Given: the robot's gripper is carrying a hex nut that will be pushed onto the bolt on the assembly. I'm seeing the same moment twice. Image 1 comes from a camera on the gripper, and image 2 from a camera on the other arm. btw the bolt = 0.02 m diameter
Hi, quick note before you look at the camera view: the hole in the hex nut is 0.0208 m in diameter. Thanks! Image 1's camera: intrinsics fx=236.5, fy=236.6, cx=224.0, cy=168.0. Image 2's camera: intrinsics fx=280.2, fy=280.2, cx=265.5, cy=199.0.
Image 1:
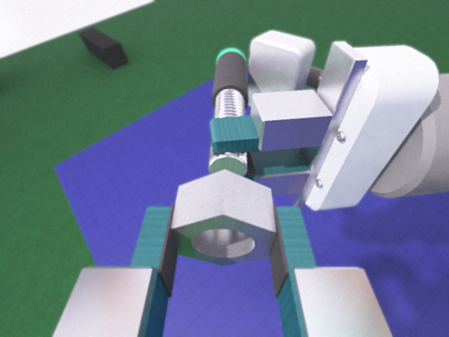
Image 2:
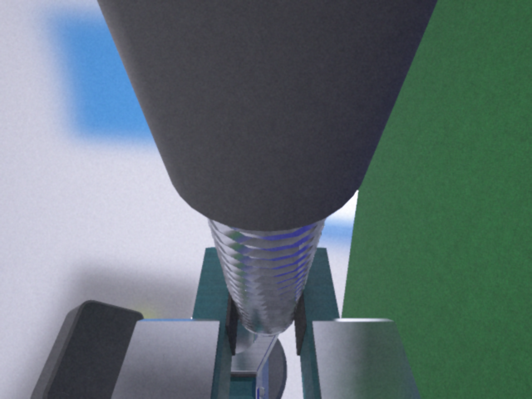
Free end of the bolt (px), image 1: (227, 170)
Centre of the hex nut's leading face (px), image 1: (224, 202)
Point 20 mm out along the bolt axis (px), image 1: (226, 203)
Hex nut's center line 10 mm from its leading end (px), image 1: (223, 225)
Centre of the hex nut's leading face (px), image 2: (234, 323)
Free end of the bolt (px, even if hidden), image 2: (266, 302)
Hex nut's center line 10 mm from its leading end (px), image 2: (236, 329)
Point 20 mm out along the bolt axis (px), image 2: (266, 320)
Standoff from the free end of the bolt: 28.0 mm
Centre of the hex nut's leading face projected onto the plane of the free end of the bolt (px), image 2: (226, 300)
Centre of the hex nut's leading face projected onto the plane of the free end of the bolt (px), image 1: (226, 151)
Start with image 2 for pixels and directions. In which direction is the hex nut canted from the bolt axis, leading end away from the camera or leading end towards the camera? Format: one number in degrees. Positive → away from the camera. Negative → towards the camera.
0
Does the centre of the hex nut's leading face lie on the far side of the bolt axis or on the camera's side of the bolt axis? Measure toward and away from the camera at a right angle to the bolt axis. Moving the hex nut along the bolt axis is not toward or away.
Far side
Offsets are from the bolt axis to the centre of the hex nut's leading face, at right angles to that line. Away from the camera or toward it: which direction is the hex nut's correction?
Toward the camera.
